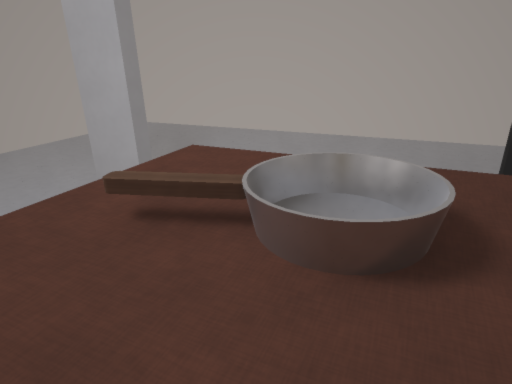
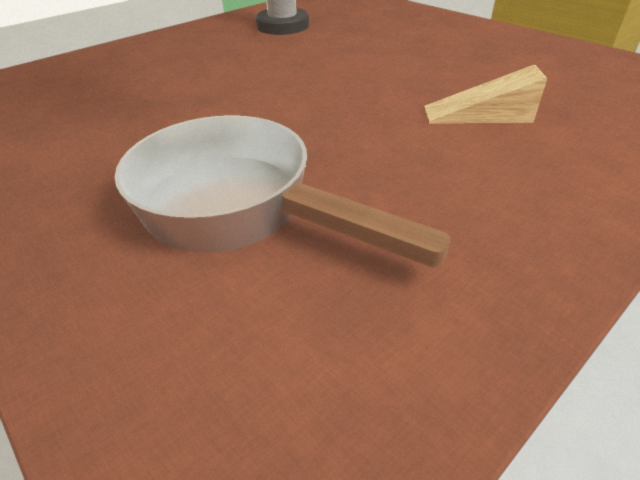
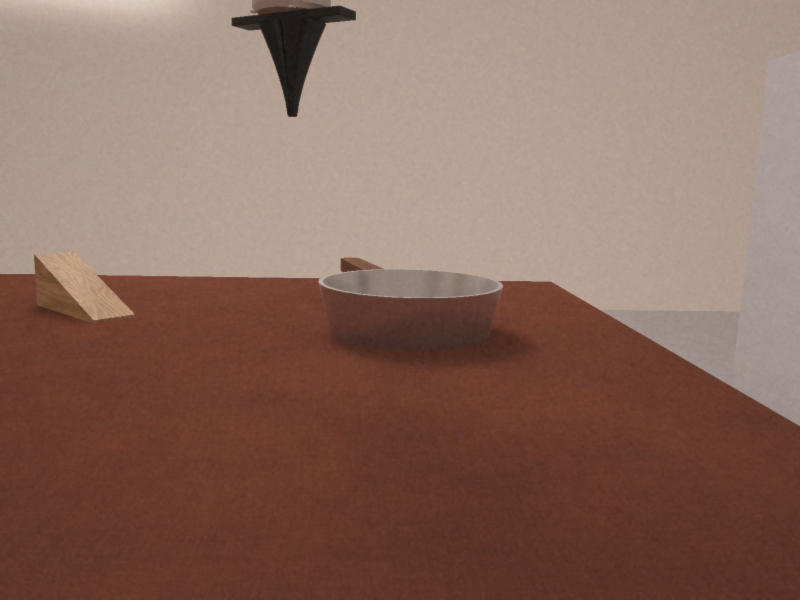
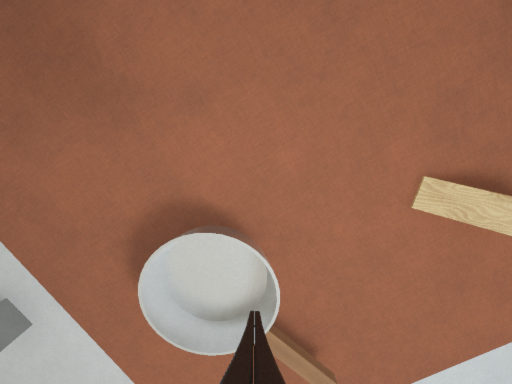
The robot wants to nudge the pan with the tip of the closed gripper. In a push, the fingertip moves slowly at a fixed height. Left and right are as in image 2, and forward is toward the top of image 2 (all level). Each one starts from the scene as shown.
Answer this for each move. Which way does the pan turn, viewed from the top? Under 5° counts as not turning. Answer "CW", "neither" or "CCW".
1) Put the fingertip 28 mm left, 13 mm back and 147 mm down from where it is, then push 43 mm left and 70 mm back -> CCW
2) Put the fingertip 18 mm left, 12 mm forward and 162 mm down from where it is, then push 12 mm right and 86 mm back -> CW
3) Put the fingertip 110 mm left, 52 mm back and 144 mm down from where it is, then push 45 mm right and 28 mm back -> neither
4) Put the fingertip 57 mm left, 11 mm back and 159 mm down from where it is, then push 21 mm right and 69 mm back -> neither
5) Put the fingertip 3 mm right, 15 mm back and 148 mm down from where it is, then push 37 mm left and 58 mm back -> CCW
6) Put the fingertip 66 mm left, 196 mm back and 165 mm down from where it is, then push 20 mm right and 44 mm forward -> neither
